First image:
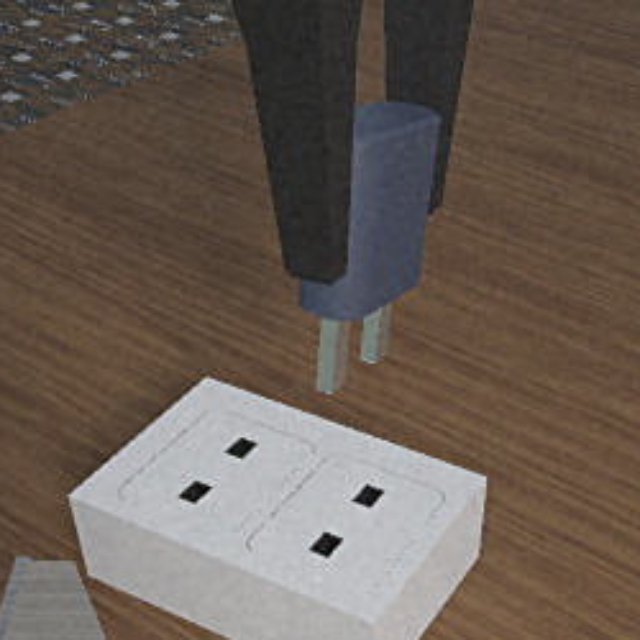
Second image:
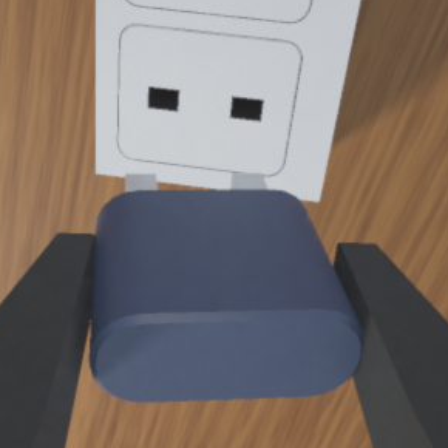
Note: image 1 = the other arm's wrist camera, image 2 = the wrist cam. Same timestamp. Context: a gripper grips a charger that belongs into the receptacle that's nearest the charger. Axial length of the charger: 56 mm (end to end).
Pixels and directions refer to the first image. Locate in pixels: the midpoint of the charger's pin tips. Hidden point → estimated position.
(352, 372)
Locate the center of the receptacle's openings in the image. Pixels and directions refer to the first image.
(348, 519)
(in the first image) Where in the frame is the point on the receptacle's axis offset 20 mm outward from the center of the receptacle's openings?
(347, 459)
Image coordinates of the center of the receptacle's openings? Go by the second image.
(204, 104)
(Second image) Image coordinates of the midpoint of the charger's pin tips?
(193, 180)
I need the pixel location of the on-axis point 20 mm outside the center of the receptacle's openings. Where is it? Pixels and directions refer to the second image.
(195, 133)
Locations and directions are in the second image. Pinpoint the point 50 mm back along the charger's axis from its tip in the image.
(224, 333)
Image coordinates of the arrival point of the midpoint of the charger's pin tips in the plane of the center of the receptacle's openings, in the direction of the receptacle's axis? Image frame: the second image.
(214, 105)
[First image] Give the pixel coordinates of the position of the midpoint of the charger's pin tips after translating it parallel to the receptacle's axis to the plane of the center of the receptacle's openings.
(353, 514)
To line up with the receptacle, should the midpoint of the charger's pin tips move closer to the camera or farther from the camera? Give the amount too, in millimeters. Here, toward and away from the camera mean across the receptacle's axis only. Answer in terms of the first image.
closer, 2.1 mm
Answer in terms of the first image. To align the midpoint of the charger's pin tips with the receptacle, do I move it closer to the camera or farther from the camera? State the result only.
closer
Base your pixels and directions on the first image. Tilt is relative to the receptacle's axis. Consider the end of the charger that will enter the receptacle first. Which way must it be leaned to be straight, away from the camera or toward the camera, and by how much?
Away from the camera, 11°
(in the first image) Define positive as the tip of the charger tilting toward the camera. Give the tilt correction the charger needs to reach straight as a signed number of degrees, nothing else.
-11
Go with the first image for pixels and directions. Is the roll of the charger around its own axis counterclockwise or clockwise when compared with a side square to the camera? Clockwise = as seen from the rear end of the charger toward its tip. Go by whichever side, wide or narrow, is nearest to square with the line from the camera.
clockwise
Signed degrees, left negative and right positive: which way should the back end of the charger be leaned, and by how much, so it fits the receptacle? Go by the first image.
-6°
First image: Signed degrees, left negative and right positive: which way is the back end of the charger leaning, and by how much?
+6°
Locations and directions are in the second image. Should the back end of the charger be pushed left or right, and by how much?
Left, 12°
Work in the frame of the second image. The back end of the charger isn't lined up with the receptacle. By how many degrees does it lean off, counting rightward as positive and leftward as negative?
+12°
